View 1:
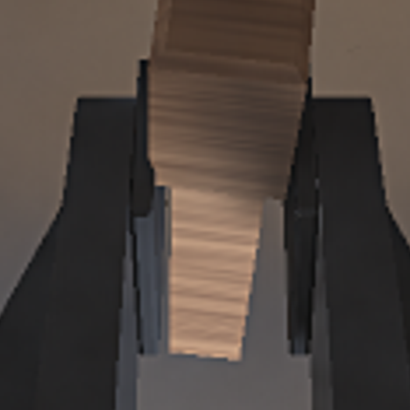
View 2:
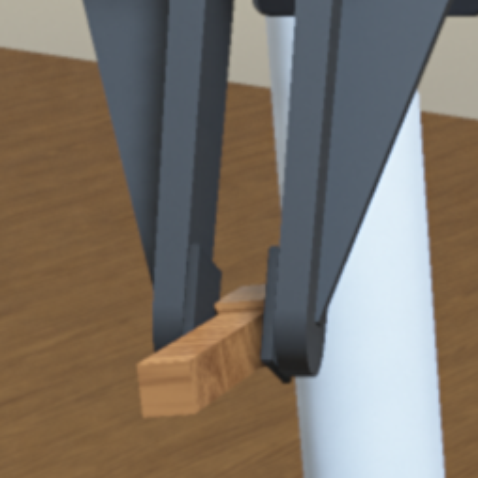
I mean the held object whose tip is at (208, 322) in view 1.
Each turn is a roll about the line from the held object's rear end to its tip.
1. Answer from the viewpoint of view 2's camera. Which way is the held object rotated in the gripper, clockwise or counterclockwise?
Counterclockwise

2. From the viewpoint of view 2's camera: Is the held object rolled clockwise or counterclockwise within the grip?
Counterclockwise

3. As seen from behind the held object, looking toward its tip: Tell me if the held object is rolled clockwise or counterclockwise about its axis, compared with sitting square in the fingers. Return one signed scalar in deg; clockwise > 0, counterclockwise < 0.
+6

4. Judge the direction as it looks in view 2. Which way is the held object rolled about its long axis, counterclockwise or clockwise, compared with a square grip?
Counterclockwise
